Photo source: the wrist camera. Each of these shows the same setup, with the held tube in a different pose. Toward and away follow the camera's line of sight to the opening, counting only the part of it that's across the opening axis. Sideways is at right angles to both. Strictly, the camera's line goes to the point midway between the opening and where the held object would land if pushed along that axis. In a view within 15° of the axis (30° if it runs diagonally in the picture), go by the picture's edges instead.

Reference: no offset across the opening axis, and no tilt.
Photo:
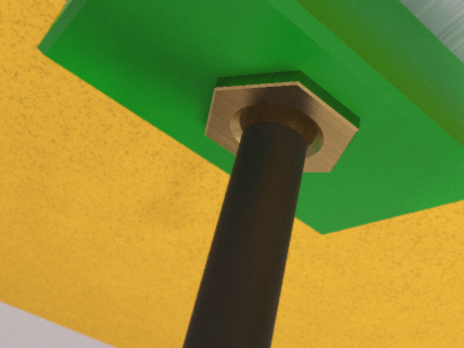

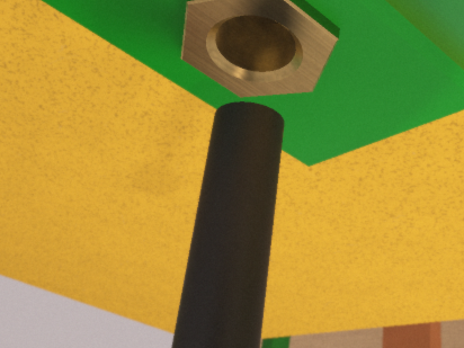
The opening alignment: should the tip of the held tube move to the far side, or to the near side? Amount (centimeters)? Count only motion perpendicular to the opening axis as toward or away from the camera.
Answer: near side, 0.4 cm
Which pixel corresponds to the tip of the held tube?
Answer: (249, 120)
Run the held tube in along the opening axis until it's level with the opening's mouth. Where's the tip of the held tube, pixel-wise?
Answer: (260, 68)

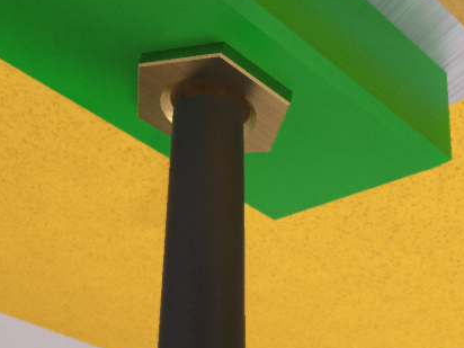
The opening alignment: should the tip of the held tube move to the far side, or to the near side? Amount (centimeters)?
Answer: far side, 0.2 cm
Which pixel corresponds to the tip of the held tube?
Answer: (208, 112)
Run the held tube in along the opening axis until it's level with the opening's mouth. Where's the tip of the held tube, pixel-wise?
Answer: (210, 104)

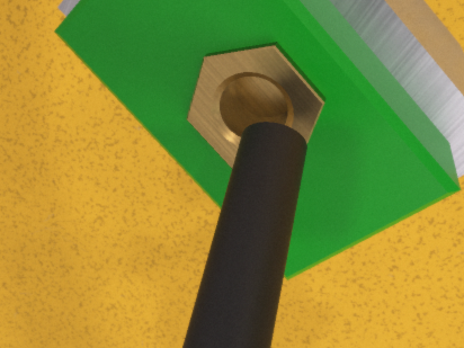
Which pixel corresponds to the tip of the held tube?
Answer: (273, 142)
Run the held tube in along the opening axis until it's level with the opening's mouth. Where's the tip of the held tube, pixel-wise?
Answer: (285, 116)

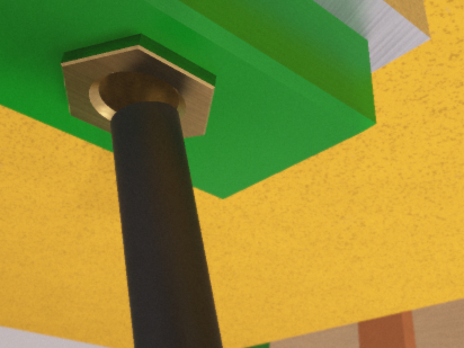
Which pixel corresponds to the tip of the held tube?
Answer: (145, 120)
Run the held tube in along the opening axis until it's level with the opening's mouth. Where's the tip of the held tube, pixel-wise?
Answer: (148, 105)

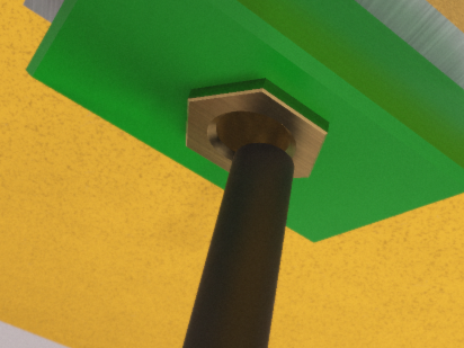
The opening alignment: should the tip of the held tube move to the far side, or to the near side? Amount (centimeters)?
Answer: near side, 0.4 cm
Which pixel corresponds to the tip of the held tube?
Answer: (263, 164)
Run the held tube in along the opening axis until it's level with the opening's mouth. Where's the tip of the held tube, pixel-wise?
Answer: (264, 157)

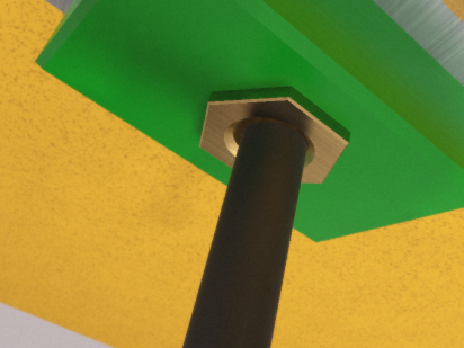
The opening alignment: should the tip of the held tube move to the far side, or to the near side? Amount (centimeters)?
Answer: far side, 0.3 cm
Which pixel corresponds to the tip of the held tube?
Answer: (273, 142)
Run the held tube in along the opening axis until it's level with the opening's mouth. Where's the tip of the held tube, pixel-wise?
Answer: (275, 137)

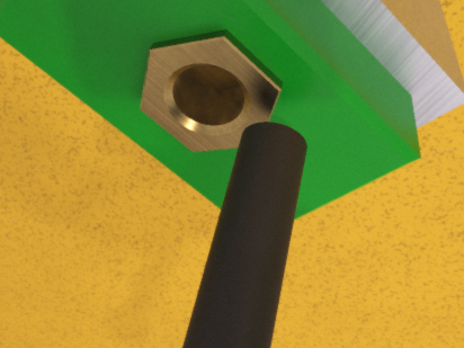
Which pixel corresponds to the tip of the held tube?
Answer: (273, 142)
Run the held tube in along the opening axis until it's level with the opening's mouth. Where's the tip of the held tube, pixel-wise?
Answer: (278, 116)
